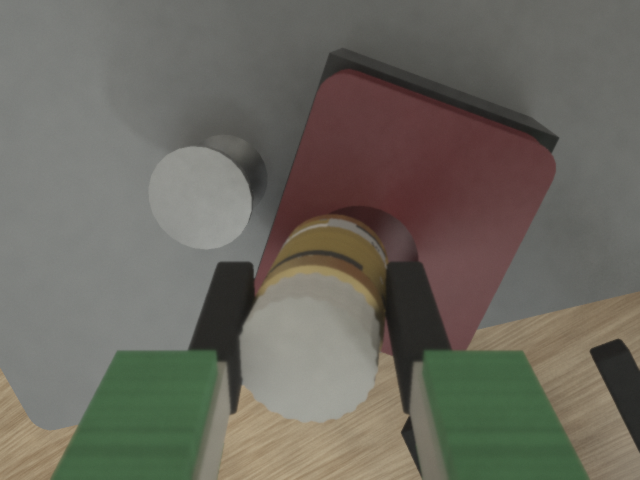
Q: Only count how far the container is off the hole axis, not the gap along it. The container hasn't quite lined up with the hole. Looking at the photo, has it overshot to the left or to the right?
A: It has overshot to the left.
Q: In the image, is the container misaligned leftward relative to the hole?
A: Yes
